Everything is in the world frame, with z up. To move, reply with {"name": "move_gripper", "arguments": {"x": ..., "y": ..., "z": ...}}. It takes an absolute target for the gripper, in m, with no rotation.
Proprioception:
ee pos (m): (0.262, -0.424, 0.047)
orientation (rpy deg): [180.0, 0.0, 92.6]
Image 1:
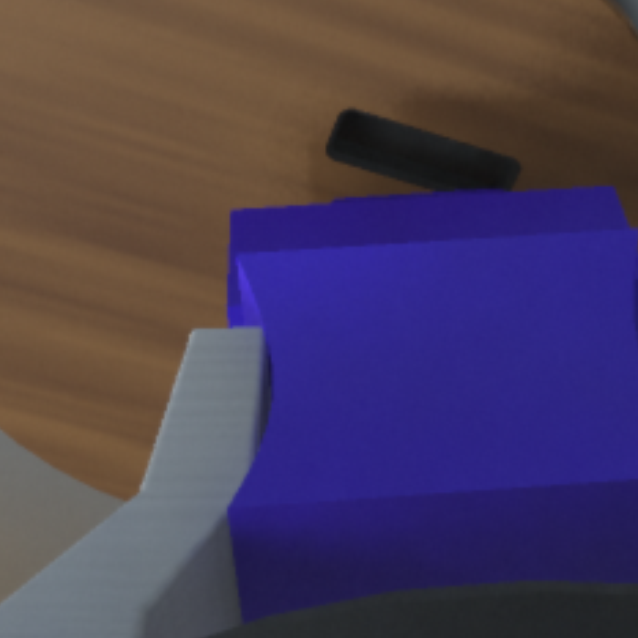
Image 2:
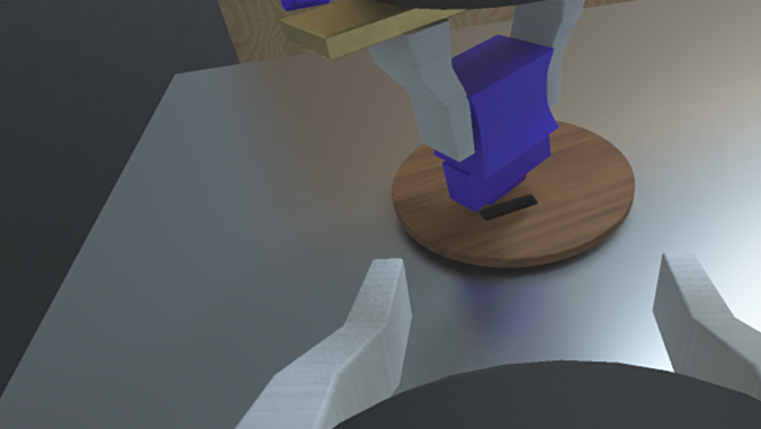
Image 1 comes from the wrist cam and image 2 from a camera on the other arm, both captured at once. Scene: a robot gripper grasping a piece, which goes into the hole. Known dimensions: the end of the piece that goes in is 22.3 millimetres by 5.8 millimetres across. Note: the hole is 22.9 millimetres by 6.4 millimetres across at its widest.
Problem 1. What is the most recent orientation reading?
[180.0, 0.0, 92.6]

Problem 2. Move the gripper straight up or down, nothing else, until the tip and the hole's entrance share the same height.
{"name": "move_gripper", "arguments": {"x": 0.262, "y": -0.424, "z": 0.040}}
